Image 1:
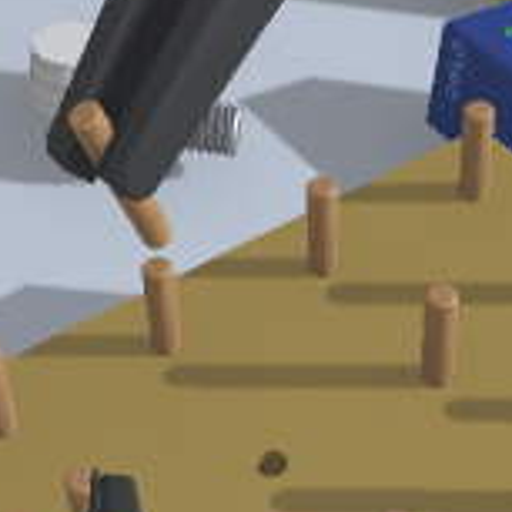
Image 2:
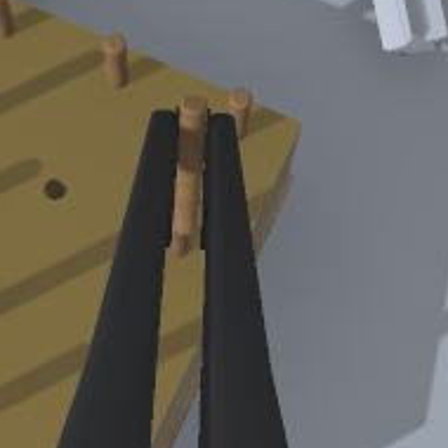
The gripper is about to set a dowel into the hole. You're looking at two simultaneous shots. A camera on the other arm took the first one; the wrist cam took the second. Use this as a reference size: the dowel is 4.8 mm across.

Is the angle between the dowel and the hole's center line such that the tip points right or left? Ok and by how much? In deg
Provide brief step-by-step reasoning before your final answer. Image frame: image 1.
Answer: Tip at x=158, y=237
30 mm back along its center line: x=93, y=129
If it were straight, that would be at x=139, y=77
The difference has a component of 49.5 px left
At about 7.29 px/mm, that's 49.5 / 7.29 = 6.8 mm
Its tail end leans asin(6.8 / 30) = 13° that way, so its tip points right
Answer: 13 degrees right
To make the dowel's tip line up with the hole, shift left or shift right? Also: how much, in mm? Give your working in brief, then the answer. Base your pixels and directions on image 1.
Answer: Tip at x=158, y=237, hole at x=271, y=463
Gap along the axis ≈ 20.7 mm
Pushed straight in, it lands at x=170, y=331
Its miss has a component of 87.1 px left
Scale that way ≈ 6.53 px/mm
Offset = 87.1 / 6.53 = 13.3 mm
Answer: 13.3 mm right
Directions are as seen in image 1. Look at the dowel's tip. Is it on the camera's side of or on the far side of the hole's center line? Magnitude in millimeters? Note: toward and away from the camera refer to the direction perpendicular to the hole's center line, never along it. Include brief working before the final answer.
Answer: Image 1: tip at x=158, y=237, hole at x=271, y=463
Image 2: tip at x=185, y=226, hole at x=55, y=189
Let g be the gap along the axis, d the offset away from image 1's camera, and s the offset to the right in image 1
s ≈ -13.3 mm
In image 1 it looks 35.3 mm out along the axis: 0.64 g + 0.77 d + 0.03 s = 35.3
In image 2 it looks -13.4 mm out along the axis: 0.37 g - 0.87 d - 0.32 s = -13.4
Solving: g = 20.7 mm, d = 29.1 mm
Answer: 29.1 mm to the far side
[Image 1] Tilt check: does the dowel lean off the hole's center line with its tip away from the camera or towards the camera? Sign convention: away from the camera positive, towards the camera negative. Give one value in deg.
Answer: 15
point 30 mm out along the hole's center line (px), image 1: x=261, y=321
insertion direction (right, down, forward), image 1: [0.16, 0.66, 0.73]
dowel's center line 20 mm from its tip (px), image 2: x=190, y=156
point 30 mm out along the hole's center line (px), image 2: x=41, y=132
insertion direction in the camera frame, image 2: [-0.02, 0.46, 0.89]
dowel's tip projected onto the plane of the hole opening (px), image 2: x=183, y=259
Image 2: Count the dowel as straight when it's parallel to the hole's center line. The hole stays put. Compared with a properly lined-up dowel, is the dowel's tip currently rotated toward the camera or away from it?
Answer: The tip is rotated 20° toward the camera.
